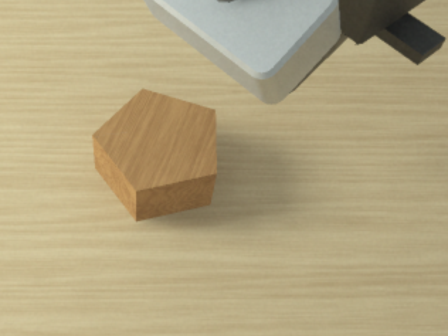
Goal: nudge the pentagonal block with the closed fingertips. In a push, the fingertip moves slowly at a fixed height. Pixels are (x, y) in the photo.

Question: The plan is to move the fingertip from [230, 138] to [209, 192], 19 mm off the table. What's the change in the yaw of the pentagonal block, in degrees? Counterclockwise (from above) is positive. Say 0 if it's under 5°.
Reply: -13
